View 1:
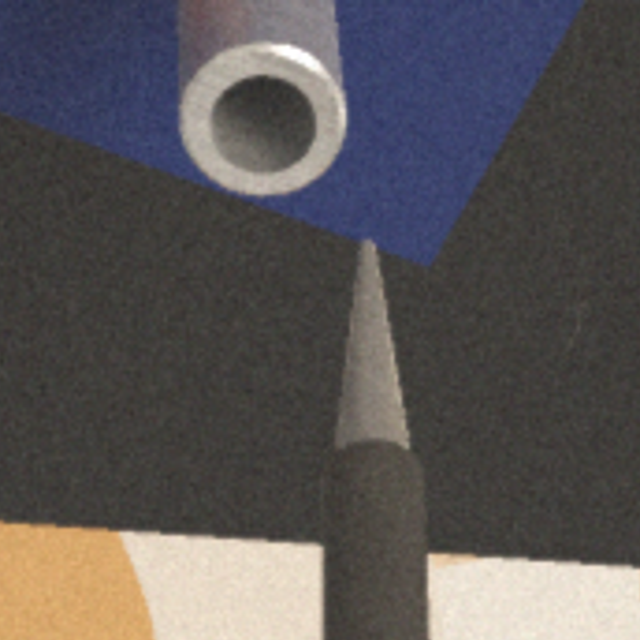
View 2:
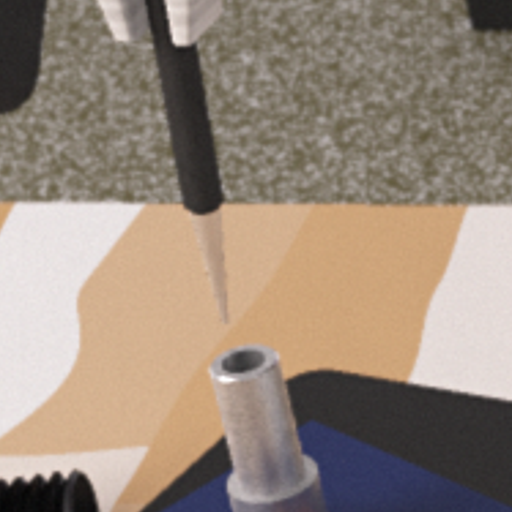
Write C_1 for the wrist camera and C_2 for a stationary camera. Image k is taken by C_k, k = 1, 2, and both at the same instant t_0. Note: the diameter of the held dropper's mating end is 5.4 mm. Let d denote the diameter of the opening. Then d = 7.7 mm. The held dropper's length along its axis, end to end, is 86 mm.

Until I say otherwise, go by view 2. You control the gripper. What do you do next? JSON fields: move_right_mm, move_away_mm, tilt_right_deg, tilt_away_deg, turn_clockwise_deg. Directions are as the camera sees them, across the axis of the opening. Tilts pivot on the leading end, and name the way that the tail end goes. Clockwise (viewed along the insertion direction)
{"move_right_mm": 1.4, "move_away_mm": -11.6, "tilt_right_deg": -3, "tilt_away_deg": 1, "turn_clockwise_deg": 0}
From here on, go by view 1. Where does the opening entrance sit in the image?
(263, 126)
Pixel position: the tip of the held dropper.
(367, 246)
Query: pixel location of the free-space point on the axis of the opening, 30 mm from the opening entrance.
(283, 422)
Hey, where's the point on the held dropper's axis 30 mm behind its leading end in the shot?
(374, 544)
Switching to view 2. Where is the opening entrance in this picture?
(243, 361)
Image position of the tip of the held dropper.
(225, 323)
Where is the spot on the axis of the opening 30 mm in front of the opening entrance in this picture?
(206, 208)
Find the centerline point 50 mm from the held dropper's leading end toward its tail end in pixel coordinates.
(178, 64)
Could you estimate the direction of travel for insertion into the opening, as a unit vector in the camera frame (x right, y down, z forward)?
[0.09, 0.85, 0.52]
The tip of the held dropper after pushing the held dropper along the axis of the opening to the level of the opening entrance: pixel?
(227, 331)
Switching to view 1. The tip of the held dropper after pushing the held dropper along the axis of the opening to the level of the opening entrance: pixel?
(366, 231)
